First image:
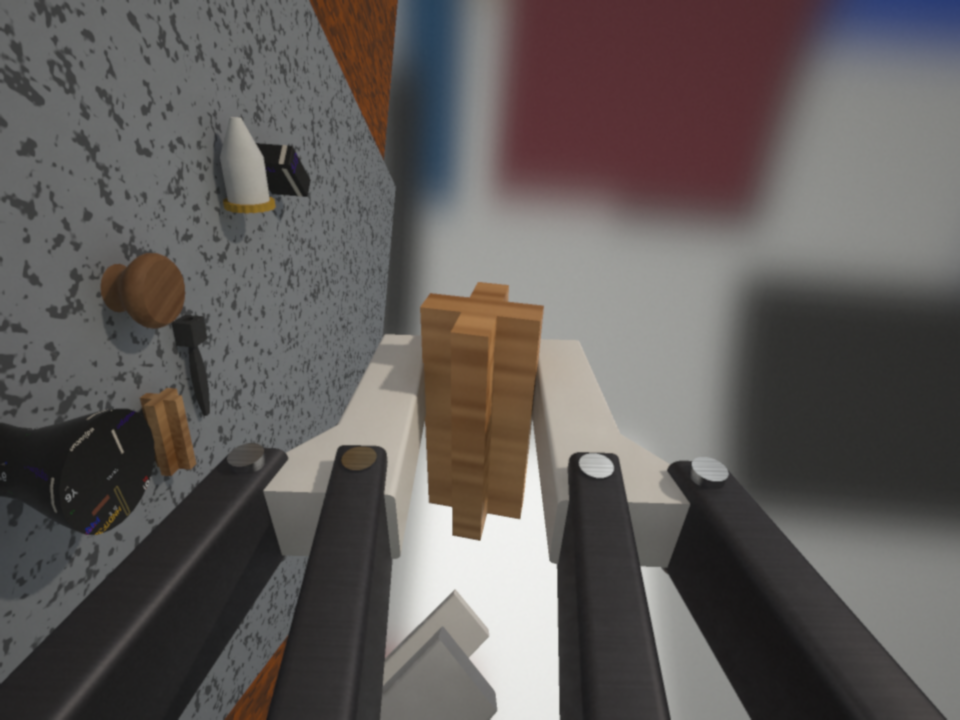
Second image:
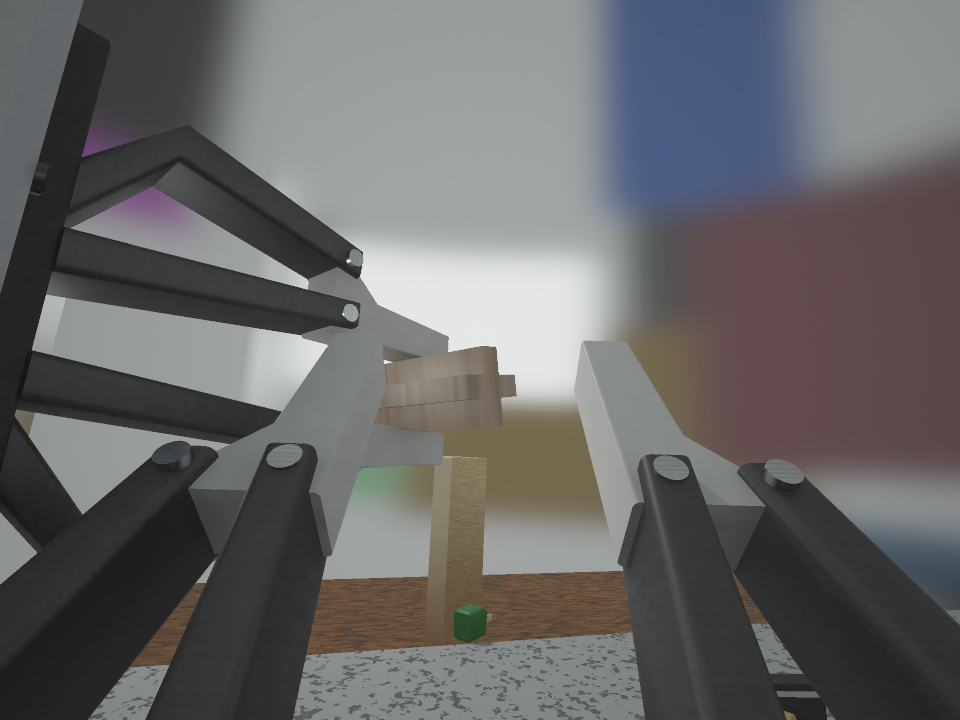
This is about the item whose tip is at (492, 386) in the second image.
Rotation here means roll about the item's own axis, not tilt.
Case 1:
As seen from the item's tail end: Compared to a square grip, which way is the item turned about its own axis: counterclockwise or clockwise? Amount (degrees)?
Clockwise, 11 degrees

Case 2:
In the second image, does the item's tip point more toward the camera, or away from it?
Toward
